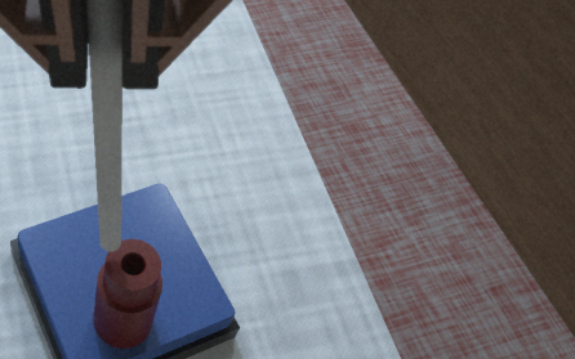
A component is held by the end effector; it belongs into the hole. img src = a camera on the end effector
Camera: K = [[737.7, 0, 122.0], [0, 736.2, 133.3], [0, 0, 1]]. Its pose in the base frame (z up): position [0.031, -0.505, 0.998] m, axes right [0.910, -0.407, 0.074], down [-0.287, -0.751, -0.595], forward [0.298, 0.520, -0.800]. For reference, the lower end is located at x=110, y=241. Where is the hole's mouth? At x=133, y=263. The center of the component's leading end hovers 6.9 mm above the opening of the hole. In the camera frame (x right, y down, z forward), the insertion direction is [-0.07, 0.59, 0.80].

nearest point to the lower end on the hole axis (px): x=135, y=254
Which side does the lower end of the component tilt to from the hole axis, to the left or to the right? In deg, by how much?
3° right
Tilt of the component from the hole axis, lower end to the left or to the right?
right
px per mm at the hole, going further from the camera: 2.7
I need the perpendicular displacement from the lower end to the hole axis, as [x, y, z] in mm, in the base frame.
[5.5, -7.2, 0.0]
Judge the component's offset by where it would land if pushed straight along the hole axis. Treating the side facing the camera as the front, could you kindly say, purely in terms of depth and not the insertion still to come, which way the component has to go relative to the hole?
Toward the front
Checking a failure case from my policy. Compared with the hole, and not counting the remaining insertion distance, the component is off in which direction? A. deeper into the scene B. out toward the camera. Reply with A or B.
A
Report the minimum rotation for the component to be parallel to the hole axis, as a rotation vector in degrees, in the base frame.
[-3, 6, 0]
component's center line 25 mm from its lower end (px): x=109, y=208
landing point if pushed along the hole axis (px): x=109, y=251
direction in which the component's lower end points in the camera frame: [0.00, 0.52, 0.86]
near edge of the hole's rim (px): x=131, y=274
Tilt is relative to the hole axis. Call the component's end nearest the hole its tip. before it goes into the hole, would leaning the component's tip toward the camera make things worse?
no
